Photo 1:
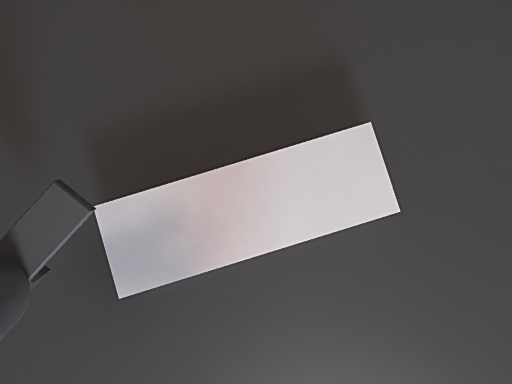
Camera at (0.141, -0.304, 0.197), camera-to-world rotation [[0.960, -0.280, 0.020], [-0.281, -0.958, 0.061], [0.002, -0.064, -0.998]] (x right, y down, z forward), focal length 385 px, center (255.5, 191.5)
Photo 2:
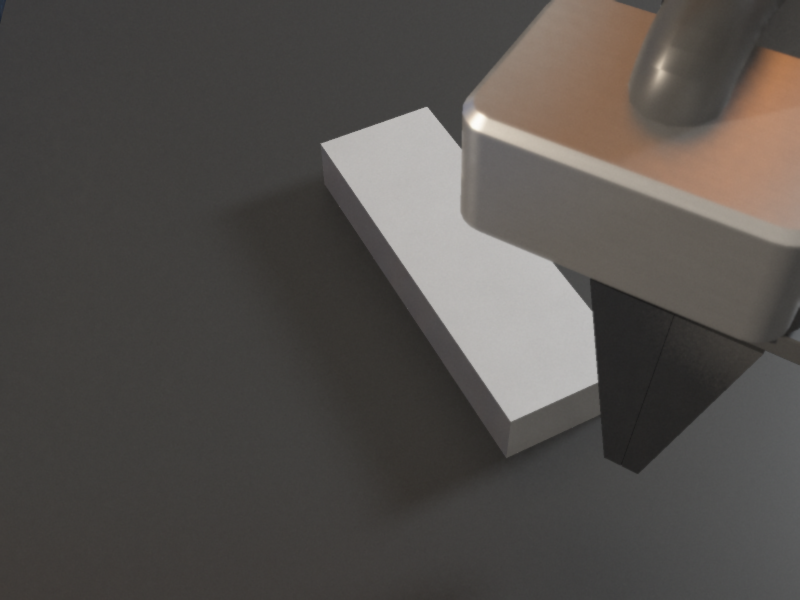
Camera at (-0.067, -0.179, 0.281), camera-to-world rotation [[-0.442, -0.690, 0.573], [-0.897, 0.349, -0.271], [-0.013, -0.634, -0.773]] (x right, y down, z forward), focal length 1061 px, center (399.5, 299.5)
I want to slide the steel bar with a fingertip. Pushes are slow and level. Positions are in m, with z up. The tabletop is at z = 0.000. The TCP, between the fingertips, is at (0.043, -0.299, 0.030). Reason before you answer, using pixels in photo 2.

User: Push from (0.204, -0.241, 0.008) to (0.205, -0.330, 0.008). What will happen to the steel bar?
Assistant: Center of mass: (462, 264)
Path: (232, 202) to (449, 124)
Looking along the push, its line passes 0.066 m left of the center of mass.
Pushing on the left turns it clockwise.
Answer: It slides, and turns clockwise by about 35° (seen from above).
